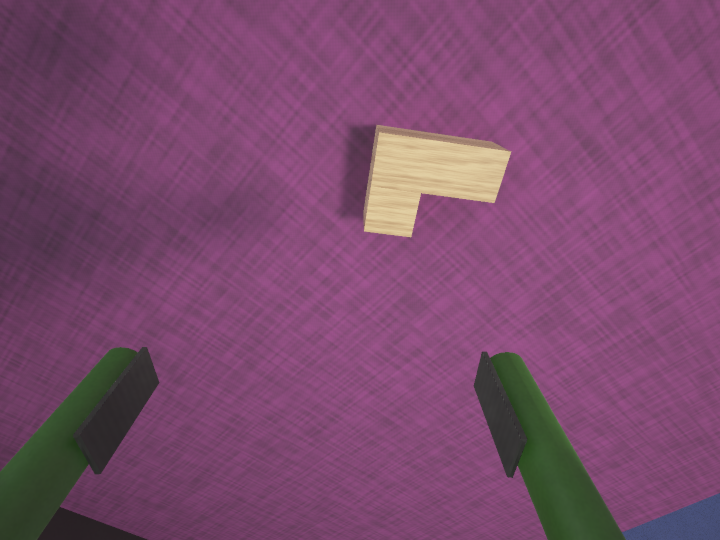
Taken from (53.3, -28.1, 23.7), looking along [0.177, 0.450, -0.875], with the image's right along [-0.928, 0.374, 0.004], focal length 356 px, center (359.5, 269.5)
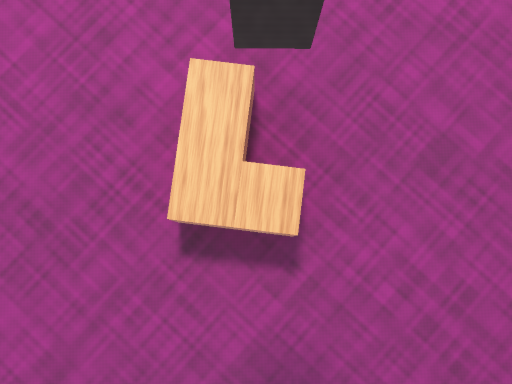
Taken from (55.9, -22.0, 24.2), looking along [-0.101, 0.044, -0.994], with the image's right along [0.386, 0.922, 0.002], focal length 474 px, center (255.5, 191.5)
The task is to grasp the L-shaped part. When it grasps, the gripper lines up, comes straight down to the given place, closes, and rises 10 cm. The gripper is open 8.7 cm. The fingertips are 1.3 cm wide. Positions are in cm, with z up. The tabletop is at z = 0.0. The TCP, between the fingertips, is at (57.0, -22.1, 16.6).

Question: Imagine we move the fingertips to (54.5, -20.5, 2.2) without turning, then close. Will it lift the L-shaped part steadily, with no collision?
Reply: Yes.

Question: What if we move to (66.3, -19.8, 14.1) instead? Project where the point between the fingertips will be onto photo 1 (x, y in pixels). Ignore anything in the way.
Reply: (139, 426)

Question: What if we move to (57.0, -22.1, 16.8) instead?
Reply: (315, 372)
